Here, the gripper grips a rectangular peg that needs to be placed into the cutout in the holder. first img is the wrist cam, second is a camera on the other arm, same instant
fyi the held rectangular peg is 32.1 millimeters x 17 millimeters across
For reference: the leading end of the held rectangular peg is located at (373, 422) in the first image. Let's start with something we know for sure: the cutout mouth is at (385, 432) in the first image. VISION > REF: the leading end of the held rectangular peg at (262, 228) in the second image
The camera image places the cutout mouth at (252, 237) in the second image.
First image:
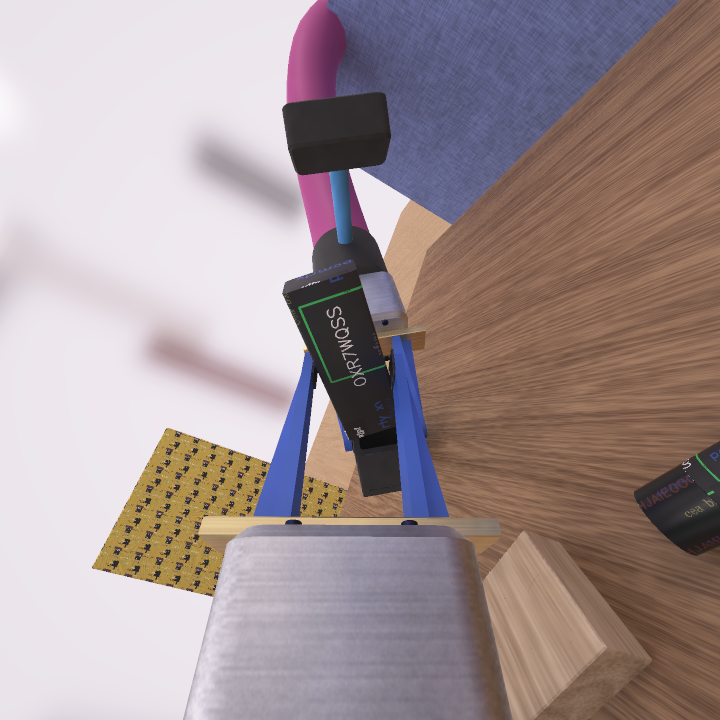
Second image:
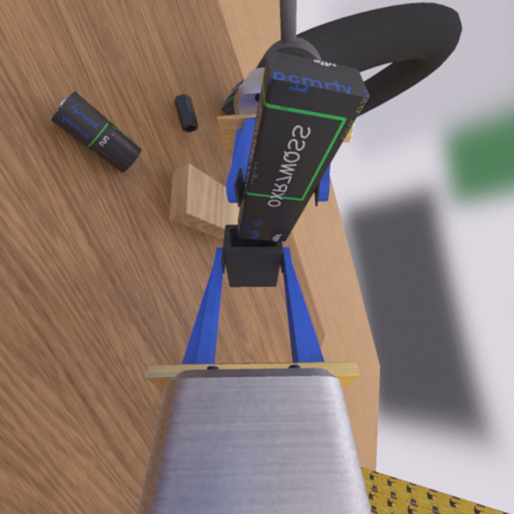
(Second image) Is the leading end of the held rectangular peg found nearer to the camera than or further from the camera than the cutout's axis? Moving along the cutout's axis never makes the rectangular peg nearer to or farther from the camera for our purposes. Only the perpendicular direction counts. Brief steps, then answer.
The second image: tip at (262, 228), cutout at (252, 237)
The first image: tip at (373, 422), cutout at (385, 432)
Let g be the gap along the axis, d the offset away from the second image's camera, and s the offset to the right in the second image
s ≈ 6.2 mm
In the second image it looks 5.4 mm out along the axis: 0.66 g + 0.76 d - 0.02 s = 5.4
In the first image it looks 6.3 mm out along the axis: 0.58 g - 0.81 d - 0.07 s = 6.3
Solving: g = 9.8 mm, d = -1.3 mm
=> Nearer
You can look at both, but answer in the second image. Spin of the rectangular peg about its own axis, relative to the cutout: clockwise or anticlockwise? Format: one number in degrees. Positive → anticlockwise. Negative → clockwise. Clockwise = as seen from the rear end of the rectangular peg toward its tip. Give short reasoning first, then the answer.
Across its tip, its midline runs from (237, 226) to (285, 230)
Matched to the cutout, that would run from (237, 226) to (285, 231)
So it's rolled about 1° anticlockwise
=> 1
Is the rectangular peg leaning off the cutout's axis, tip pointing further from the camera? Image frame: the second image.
Yes
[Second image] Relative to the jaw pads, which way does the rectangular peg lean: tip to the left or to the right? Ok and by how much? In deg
18° left
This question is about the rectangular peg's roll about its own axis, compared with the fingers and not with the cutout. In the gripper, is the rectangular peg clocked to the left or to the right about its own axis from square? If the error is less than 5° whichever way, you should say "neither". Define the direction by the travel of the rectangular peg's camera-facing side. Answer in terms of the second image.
Right
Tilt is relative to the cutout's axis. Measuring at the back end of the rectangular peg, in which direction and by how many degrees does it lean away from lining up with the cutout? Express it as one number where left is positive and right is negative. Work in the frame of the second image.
-10°
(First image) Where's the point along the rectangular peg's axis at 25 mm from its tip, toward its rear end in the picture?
(361, 389)
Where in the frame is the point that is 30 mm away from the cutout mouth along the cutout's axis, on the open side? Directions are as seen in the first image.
(382, 398)
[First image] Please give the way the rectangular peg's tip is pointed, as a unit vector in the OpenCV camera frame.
[0.29, 0.80, 0.53]
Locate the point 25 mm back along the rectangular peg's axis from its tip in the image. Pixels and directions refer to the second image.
(271, 204)
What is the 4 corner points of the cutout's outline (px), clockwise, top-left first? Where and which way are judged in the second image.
(230, 227), (275, 227), (277, 246), (228, 247)
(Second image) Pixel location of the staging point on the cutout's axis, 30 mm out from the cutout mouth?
(252, 203)
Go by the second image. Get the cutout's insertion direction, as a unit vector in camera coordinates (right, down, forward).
[-0.01, 0.59, 0.81]
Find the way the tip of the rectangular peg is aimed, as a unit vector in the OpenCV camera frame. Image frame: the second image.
[-0.18, 0.44, 0.88]
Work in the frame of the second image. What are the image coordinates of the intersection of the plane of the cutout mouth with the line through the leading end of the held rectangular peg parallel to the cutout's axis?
(261, 238)
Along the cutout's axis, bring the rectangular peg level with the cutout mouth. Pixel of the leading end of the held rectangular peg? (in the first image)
(375, 432)
